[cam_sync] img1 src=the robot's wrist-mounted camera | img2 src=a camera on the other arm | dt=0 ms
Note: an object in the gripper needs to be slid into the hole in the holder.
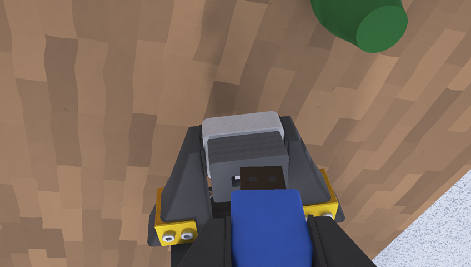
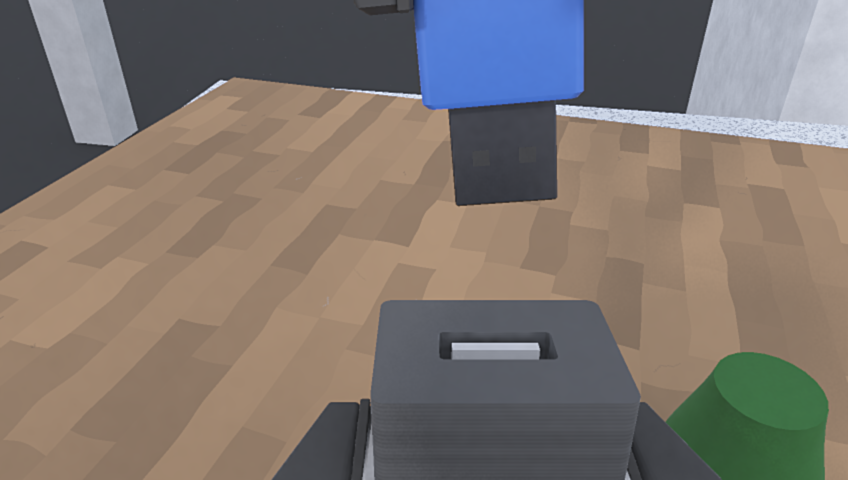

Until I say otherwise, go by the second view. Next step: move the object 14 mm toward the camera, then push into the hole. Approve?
Not yet. Swing the object's back end 6° right and 3° toward the camera, pivoting on its leading end. Roll it 3° counterclockwise, as seen from its back end. Then make that move, and slide it straight in.
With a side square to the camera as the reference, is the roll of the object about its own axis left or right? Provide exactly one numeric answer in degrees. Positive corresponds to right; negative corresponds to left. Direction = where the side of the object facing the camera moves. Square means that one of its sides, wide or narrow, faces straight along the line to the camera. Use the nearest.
3
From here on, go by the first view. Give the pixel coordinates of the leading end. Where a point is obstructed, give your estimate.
(260, 172)
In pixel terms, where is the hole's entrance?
(249, 179)
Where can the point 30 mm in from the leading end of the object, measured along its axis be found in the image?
(271, 260)
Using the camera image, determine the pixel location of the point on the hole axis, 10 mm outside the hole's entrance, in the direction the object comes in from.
(254, 201)
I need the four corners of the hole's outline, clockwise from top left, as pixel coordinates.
(231, 176), (268, 172), (268, 182), (232, 187)
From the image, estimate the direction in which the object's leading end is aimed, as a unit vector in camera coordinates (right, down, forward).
[-0.02, -0.55, 0.84]
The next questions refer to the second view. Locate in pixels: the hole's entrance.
(496, 345)
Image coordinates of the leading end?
(505, 197)
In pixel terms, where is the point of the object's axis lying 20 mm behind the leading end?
(496, 24)
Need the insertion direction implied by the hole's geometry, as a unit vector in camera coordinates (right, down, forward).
[0.00, 0.90, 0.44]
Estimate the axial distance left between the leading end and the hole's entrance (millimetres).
12 mm
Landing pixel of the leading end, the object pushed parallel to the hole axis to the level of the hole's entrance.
(500, 280)
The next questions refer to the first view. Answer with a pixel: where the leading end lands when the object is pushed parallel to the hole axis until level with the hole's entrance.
(254, 146)
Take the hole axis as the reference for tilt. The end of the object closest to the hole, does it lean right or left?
It leans right.
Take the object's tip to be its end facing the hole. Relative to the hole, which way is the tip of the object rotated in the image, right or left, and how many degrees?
Right, 5 degrees
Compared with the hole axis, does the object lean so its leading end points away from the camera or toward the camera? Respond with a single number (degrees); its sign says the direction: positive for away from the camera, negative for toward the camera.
5
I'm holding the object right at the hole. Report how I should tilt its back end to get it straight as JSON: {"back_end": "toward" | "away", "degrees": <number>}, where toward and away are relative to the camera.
{"back_end": "away", "degrees": 5}
